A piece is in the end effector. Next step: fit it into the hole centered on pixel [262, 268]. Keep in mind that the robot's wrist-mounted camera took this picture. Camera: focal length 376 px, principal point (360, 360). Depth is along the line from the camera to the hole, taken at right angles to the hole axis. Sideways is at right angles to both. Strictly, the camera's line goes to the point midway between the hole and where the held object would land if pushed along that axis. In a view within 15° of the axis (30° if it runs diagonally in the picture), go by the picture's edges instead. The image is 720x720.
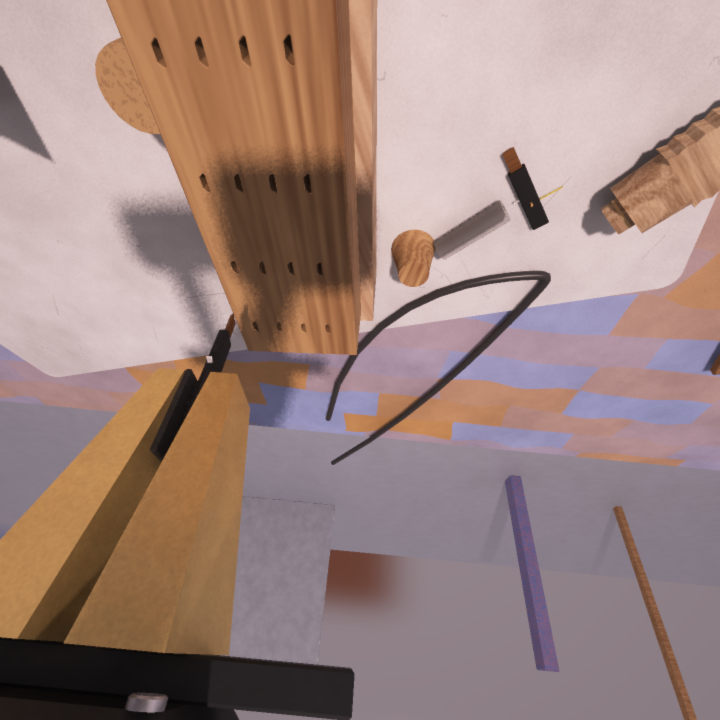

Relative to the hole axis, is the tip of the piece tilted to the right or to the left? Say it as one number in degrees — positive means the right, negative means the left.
-1
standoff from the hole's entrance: 20.1 mm
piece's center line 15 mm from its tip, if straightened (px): (218, 354)
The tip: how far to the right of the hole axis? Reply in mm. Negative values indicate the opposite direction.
-2.9
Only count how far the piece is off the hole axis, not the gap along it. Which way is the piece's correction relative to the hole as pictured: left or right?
Right
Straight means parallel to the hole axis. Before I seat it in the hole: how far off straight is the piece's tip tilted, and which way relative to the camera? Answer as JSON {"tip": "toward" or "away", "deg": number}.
{"tip": "away", "deg": 6}
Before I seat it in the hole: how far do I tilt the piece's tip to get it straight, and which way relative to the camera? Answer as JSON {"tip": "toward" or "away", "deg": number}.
{"tip": "toward", "deg": 6}
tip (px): (232, 318)
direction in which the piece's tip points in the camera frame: [0.02, -0.72, 0.69]
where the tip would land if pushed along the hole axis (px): (248, 278)
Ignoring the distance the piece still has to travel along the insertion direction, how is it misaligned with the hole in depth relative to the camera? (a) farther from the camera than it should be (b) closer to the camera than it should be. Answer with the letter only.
a
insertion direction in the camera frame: [0.07, -0.78, 0.62]
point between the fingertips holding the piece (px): (208, 386)
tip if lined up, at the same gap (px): (247, 308)
